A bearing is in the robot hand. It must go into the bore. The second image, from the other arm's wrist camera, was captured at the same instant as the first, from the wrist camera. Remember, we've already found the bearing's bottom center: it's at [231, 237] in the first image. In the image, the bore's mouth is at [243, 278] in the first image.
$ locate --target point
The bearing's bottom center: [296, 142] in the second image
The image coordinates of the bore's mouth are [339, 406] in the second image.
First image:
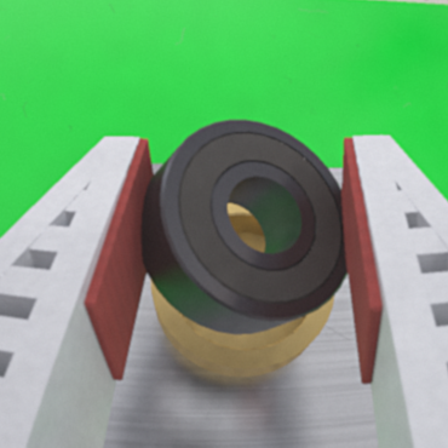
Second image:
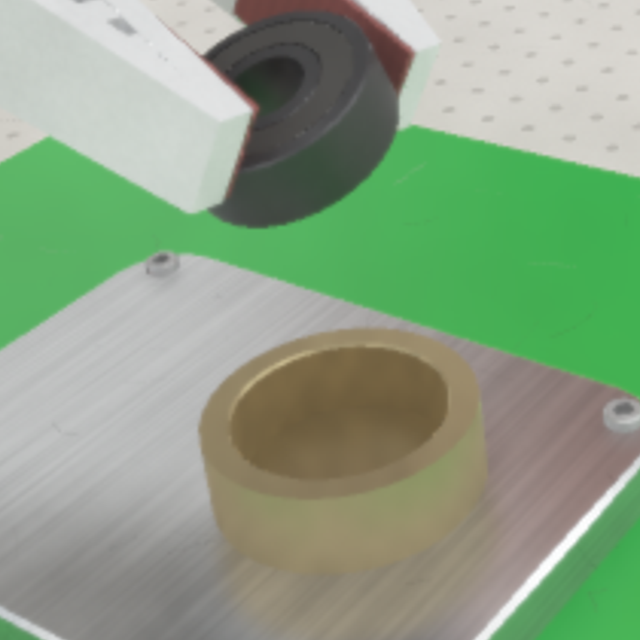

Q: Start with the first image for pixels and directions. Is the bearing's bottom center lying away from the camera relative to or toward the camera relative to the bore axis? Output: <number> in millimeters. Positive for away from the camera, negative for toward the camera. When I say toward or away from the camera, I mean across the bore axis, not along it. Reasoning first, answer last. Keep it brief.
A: The first image: bottom at [231, 237], bore at [243, 278]
The second image: bottom at [296, 142], bore at [339, 406]
Let g be the gap along the axis, d the offset away from the first image's camera, and s the offset to the right in the first image
s ≈ -2.9 mm
In the first image it looks 4.4 mm out along the axis: 0.31 g + 0.95 d + 0.04 s = 4.4
In the second image it looks 27.9 mm out along the axis: 0.82 g - 0.48 d - 0.3 s = 27.9
Solving: g = 30.0 mm, d = -5.0 mm
Answer: -5.0

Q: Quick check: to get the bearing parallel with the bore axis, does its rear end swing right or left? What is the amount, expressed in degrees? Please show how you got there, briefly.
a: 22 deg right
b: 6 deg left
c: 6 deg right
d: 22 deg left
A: Bottom at [231, 237]
10 mm back along its center line: [272, 209]
If it were straight, that would be at [237, 203]
The difference has a component of 35.3 px right
At about 9.54 px/mm, that's 35.3 / 9.54 = 3.7 mm
Its rear end leans asin(3.7 / 10) = 22° that way, so its bottom points left
Answer: d

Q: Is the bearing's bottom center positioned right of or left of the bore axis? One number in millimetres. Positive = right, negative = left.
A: -2.9
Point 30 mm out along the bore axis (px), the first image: [263, 206]
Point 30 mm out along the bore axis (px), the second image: [302, 165]
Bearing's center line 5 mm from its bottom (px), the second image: [278, 110]
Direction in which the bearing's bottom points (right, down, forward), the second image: [0.34, 0.74, 0.58]
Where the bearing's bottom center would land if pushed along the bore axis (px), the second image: [333, 377]
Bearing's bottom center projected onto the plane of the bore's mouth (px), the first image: [220, 302]

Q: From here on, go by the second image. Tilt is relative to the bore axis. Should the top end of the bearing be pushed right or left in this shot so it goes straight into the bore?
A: Right.

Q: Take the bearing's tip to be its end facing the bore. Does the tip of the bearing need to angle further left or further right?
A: Further left
